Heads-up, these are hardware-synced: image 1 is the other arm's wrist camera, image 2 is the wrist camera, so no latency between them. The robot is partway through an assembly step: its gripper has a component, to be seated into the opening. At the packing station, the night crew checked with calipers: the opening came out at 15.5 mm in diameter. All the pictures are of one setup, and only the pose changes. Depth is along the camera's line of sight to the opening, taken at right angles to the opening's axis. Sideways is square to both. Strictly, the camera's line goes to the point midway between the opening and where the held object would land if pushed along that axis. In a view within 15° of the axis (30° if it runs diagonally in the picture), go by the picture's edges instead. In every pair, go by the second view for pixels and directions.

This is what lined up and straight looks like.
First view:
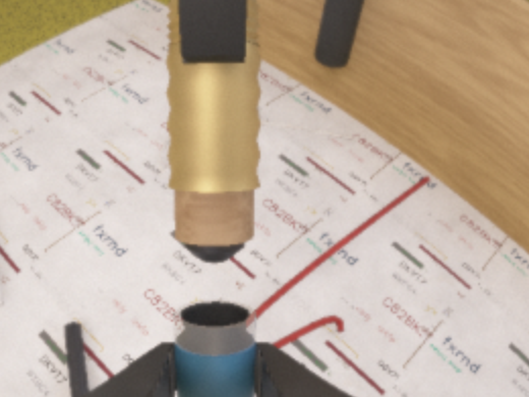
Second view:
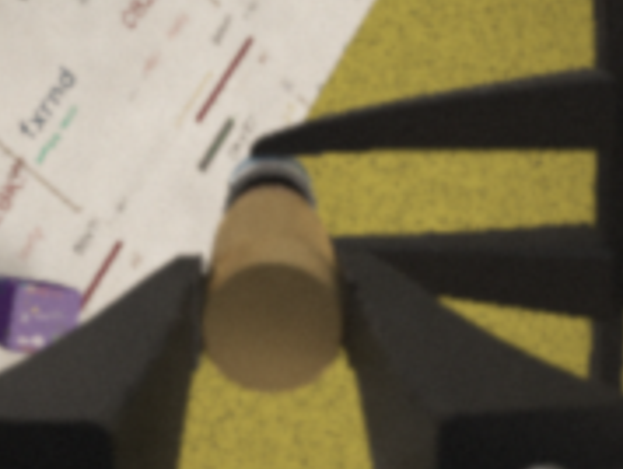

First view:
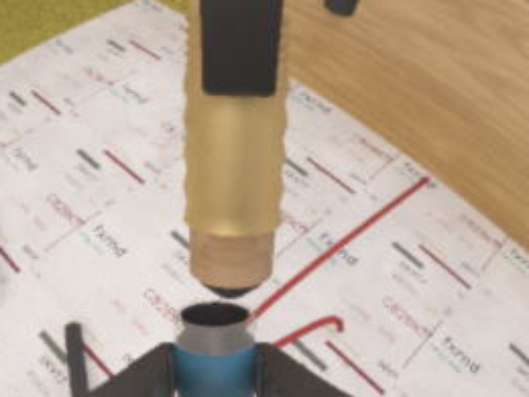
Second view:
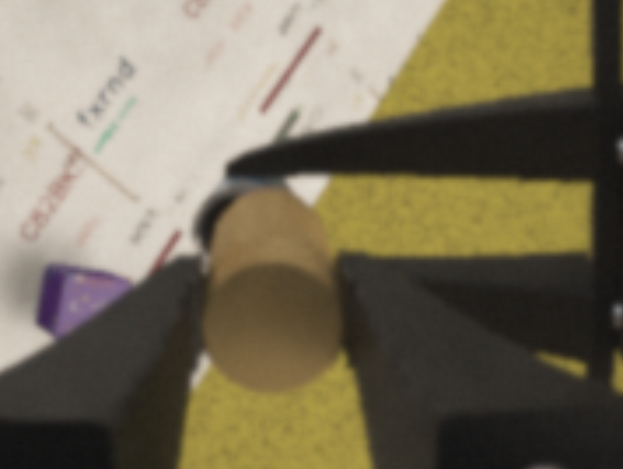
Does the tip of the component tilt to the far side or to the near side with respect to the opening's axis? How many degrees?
Far side, 5°
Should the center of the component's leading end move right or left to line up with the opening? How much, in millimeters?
Left, 5 mm
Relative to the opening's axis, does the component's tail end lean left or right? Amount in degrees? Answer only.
Right, 6°
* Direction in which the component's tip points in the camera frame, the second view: [-0.01, -0.22, 0.98]

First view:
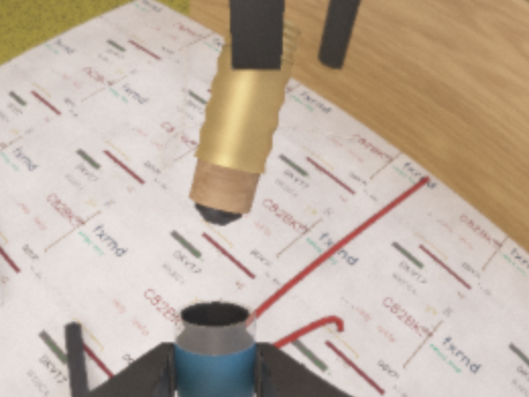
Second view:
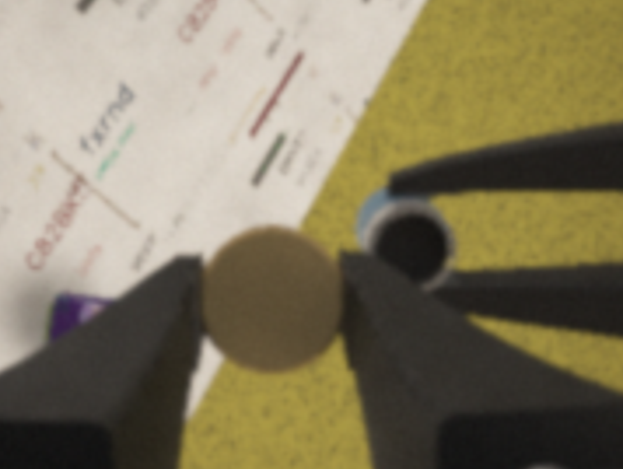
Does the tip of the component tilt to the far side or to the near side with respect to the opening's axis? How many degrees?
Far side, 13°
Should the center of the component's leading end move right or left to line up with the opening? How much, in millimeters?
Right, 30 mm
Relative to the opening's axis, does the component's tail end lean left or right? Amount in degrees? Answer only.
Right, 4°
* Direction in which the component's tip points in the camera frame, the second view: [0.00, 0.02, 1.00]
